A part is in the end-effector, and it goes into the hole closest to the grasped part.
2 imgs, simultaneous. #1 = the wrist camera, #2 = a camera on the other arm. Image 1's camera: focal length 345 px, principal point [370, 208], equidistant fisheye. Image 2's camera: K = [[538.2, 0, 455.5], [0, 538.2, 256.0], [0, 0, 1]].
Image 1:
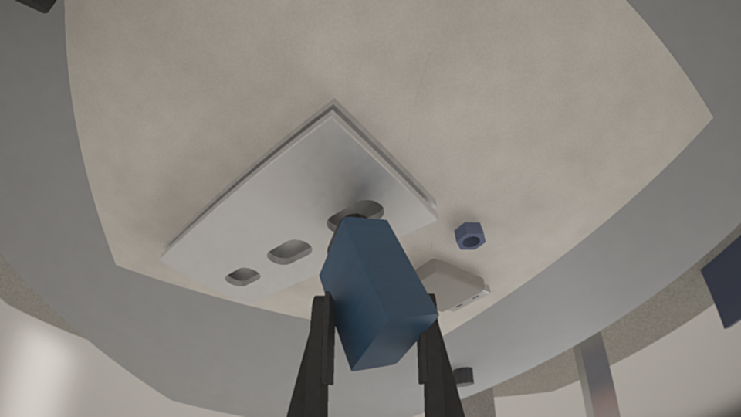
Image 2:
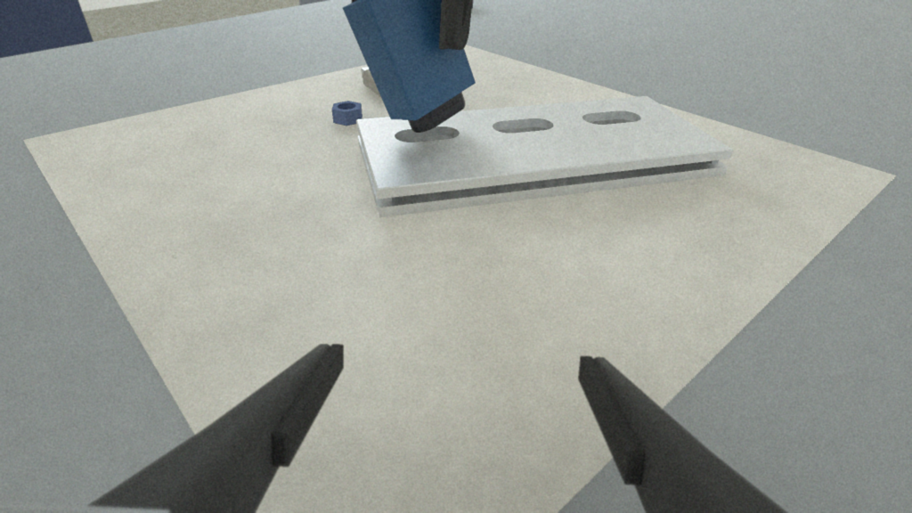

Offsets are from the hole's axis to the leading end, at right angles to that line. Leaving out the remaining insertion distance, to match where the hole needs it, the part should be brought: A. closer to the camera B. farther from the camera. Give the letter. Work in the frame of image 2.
A
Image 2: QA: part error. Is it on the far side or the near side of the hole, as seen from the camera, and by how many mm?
Far side, 3.0 mm
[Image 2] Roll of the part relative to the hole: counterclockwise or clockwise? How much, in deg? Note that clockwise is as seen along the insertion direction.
Counterclockwise, 27 degrees
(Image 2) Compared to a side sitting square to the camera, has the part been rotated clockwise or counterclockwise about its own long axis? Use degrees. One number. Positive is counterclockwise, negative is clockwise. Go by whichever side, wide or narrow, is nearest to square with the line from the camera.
33
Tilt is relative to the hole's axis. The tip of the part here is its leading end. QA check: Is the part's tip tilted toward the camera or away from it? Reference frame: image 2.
The tip is tilted 4° toward the camera.
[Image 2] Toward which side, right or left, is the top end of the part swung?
left
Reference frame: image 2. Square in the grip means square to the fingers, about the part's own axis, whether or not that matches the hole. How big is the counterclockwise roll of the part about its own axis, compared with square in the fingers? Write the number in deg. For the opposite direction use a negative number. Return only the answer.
-26
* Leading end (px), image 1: [346, 236]
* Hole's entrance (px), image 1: [354, 218]
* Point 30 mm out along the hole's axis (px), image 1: [351, 285]
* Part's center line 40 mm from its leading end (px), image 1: [382, 321]
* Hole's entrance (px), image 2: [427, 134]
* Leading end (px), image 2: [439, 118]
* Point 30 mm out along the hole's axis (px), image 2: [425, 55]
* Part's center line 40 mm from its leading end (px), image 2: [400, 14]
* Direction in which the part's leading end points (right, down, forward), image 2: [0.34, 0.79, 0.50]
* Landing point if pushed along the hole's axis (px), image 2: [439, 131]
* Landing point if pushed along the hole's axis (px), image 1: [347, 226]
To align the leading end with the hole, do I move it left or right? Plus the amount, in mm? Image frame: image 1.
Right, 2.7 mm
